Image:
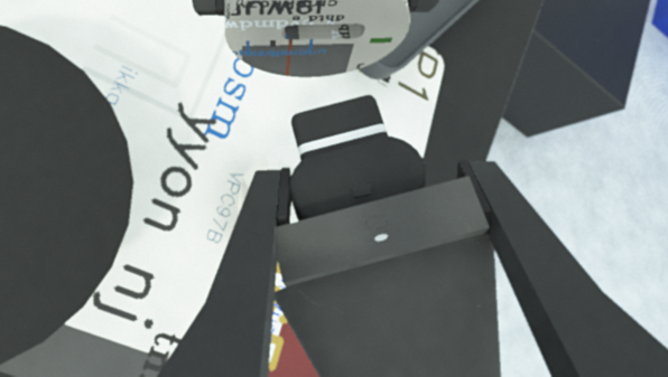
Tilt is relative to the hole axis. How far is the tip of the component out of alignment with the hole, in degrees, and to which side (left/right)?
10 degrees, left
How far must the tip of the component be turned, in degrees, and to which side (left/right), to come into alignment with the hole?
10 degrees, right
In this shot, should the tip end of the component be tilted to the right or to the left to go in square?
It should be tilted to the right.
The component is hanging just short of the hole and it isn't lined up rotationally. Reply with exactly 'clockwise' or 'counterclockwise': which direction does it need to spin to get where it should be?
clockwise
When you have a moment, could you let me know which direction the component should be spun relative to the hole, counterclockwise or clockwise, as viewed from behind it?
Clockwise
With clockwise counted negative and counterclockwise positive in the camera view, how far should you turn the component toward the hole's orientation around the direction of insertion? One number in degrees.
-8°
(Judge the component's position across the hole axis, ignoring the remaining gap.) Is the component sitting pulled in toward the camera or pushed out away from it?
Pulled in toward the camera, 2 mm.
